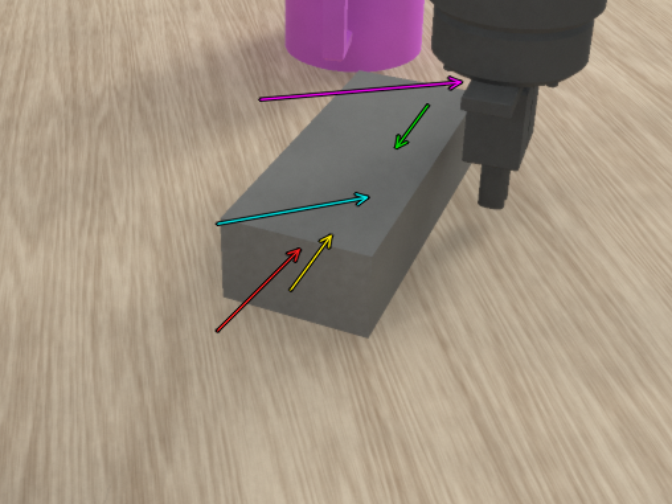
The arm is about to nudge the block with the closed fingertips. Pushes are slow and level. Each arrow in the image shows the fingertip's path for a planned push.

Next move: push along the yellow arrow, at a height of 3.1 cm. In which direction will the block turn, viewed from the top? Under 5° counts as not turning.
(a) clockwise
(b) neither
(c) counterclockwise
b
